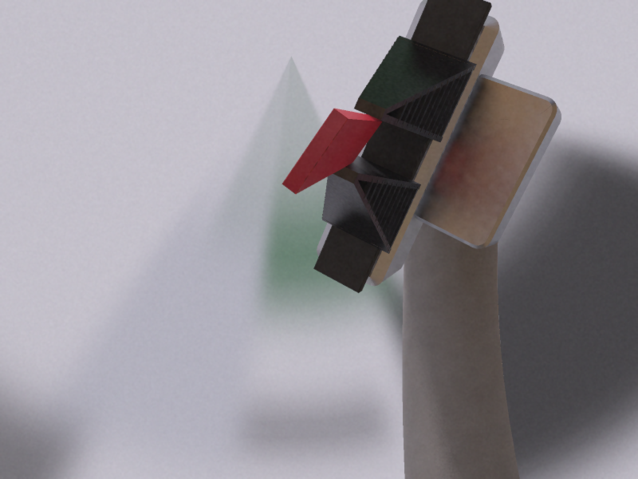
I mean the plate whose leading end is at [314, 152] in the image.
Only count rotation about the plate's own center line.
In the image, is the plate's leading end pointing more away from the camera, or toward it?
Toward
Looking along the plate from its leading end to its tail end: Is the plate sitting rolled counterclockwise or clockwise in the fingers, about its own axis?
Clockwise
